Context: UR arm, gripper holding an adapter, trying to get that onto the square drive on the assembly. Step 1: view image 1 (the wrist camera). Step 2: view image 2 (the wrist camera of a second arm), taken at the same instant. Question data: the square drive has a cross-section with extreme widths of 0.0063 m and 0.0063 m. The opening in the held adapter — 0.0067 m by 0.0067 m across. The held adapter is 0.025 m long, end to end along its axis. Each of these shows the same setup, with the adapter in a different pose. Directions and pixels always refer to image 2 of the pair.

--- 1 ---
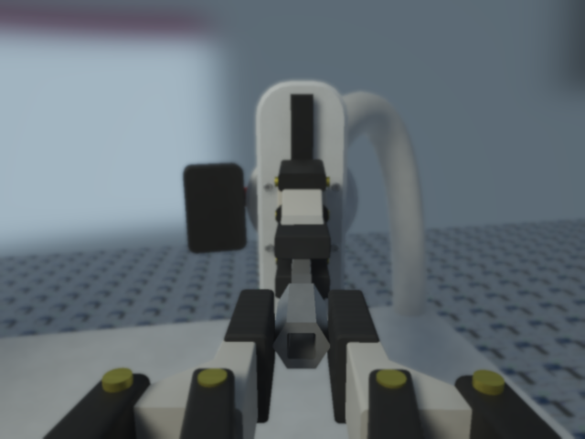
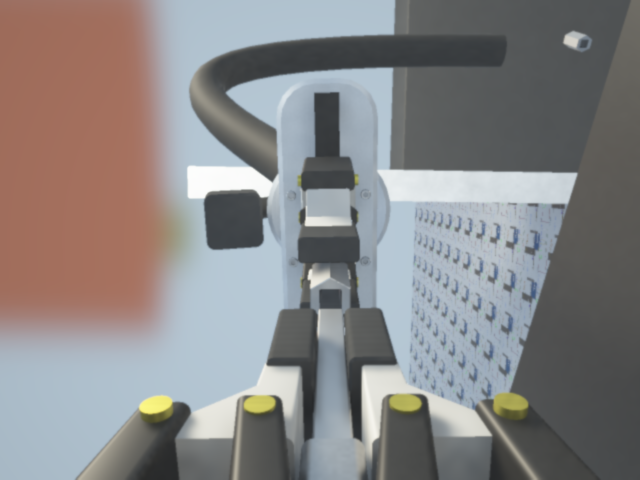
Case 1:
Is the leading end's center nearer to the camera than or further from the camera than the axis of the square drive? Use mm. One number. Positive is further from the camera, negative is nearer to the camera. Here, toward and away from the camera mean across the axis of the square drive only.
0.0

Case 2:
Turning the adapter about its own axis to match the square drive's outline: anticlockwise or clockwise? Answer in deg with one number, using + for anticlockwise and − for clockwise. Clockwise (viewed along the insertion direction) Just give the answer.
0

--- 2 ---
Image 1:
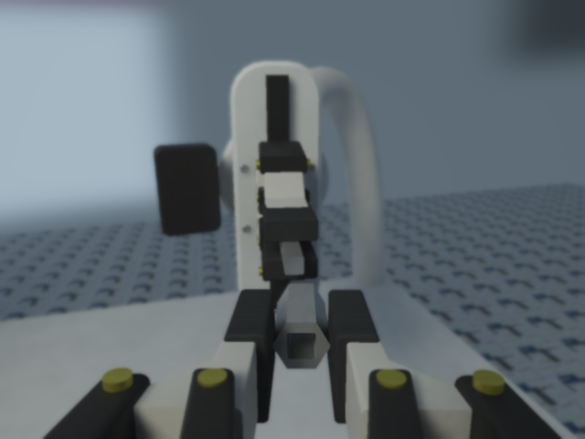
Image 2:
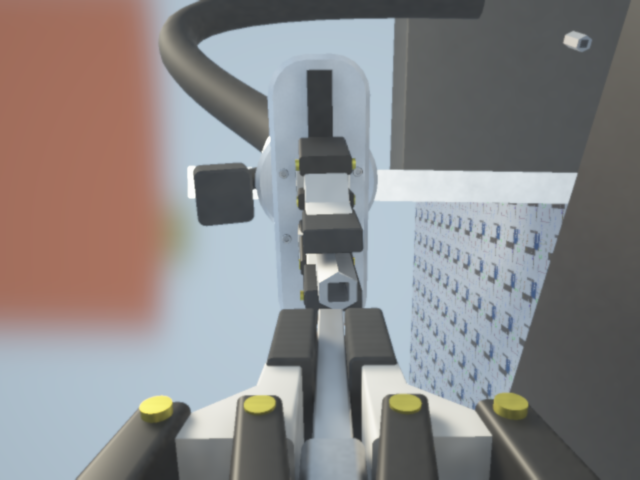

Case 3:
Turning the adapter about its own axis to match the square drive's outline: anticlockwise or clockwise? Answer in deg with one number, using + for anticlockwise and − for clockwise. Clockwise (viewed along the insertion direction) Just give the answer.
0

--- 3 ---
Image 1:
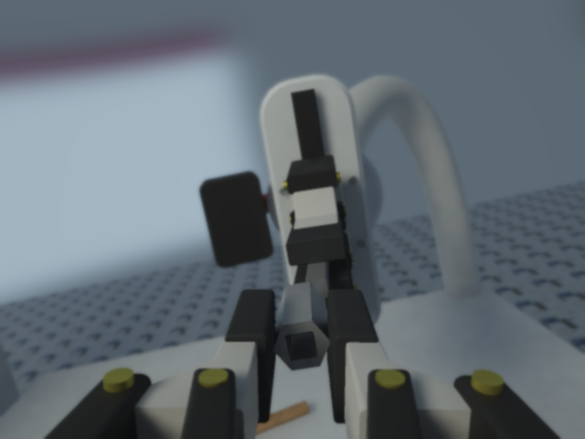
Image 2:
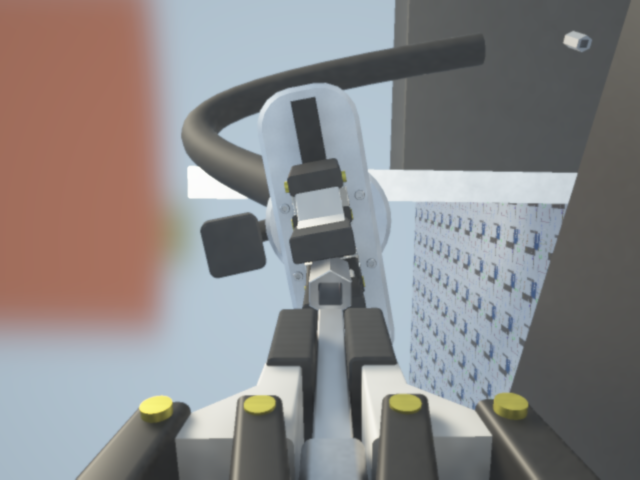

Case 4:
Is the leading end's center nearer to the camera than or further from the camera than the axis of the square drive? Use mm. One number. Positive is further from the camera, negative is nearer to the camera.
-4.3

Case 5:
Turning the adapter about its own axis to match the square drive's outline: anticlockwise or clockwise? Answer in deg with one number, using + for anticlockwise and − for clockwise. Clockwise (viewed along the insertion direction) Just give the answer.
-1

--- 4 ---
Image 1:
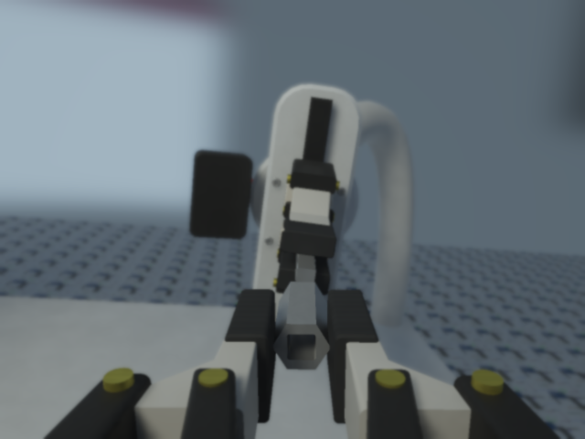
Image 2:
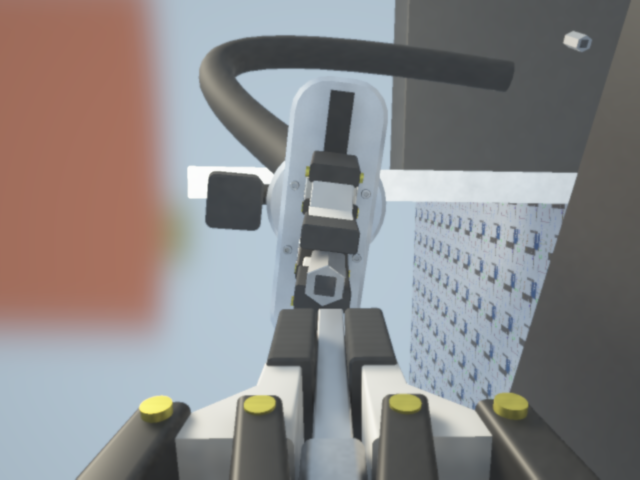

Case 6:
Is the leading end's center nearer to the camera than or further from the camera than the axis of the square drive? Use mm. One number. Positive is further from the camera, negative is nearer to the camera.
-1.3

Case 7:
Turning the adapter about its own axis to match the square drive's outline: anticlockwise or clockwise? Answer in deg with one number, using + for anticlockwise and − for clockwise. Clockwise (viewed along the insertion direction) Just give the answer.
-8
